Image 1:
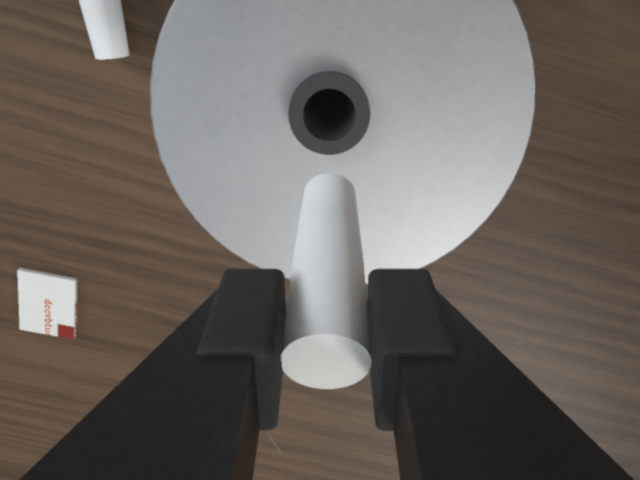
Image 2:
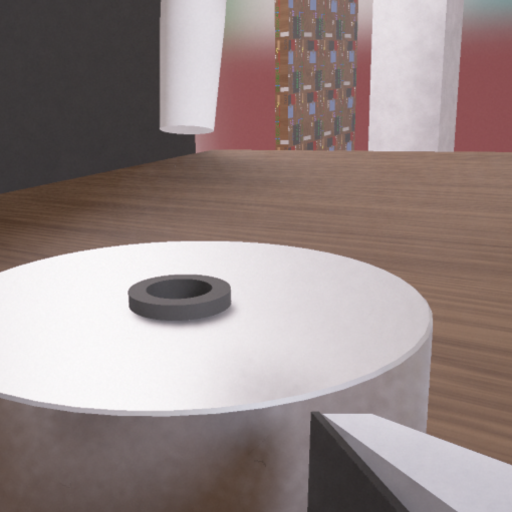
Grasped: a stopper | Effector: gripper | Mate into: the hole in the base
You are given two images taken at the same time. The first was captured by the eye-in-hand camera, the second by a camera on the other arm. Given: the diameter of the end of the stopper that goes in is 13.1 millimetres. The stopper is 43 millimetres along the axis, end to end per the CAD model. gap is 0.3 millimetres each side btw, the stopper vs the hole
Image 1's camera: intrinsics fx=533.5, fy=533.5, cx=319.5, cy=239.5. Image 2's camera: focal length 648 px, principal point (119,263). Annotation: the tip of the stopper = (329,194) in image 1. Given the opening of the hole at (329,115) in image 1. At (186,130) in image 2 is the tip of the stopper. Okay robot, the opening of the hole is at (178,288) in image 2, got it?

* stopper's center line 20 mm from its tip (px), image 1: (328,258)
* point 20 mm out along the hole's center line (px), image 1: (329,137)
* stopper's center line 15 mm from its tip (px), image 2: (190,56)
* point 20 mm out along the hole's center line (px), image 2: (174,192)
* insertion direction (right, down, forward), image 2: [0.07, 0.96, 0.26]
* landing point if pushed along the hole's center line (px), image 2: (192,275)
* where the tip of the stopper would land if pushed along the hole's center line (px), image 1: (329,149)

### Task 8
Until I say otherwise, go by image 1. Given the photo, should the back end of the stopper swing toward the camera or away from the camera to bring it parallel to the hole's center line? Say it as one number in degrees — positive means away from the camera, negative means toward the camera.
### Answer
-13.9

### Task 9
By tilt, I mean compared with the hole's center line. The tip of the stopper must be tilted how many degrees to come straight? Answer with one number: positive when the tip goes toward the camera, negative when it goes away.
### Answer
-13.9°

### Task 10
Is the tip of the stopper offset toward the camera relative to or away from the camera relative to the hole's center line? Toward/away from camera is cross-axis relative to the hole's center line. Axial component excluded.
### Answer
away

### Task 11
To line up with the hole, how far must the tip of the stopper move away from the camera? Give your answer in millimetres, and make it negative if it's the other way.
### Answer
-9.2

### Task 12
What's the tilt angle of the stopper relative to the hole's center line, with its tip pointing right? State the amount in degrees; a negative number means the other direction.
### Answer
+1.3
